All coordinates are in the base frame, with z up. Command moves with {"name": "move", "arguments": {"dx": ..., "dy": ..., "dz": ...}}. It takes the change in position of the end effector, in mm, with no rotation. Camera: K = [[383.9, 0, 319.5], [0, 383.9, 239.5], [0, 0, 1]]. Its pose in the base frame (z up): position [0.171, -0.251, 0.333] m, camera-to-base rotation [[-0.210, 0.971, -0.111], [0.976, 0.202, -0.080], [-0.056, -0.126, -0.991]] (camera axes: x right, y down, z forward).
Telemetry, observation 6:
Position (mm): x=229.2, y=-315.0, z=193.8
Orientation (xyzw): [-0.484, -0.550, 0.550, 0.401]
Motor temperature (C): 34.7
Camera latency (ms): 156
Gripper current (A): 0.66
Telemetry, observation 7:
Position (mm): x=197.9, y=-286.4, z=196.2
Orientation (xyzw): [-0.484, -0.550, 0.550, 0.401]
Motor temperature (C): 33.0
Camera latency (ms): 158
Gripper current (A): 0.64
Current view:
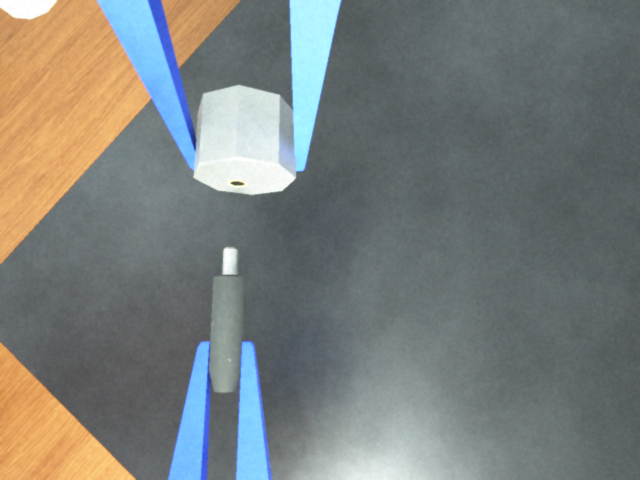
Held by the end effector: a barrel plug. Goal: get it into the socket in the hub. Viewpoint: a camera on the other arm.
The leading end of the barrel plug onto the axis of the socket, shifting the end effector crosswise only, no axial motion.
{"name": "move", "arguments": {"dx": 0.6, "dy": -0.4, "dz": -6.8}}
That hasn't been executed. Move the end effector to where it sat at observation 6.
{"name": "move", "arguments": {"dx": 31.3, "dy": -28.6, "dz": -2.4}}
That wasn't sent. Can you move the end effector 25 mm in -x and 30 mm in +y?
{"name": "move", "arguments": {"dx": -25.0, "dy": 30.0, "dz": 0.0}}
